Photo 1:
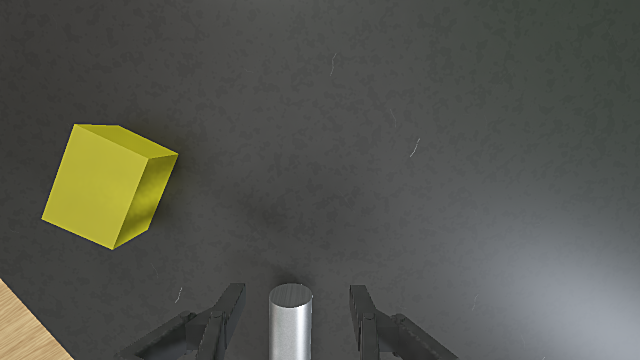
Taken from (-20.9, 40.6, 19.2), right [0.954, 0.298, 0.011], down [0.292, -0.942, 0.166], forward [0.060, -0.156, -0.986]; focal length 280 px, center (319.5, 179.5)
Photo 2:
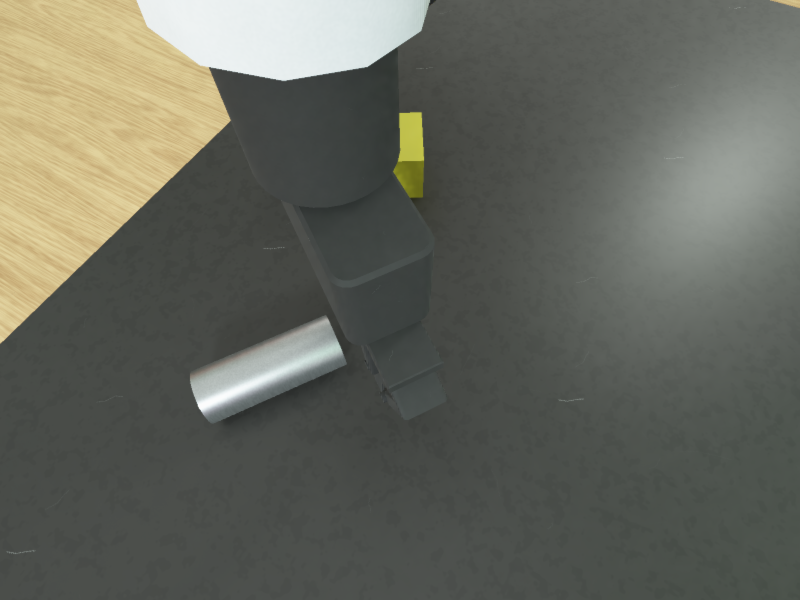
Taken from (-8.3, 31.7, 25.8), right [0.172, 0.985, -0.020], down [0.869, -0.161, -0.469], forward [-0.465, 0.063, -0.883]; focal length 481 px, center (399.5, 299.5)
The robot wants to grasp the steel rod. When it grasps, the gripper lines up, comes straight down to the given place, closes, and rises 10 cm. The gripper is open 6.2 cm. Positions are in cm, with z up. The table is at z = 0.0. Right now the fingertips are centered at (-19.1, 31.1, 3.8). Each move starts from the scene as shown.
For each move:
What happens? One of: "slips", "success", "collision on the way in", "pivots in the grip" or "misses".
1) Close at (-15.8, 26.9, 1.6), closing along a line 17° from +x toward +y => collision on the way in
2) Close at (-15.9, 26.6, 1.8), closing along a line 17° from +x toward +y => collision on the way in
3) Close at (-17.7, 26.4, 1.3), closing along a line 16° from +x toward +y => success
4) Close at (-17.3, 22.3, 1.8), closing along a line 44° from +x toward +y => slips
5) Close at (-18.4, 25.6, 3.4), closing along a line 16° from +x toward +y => misses
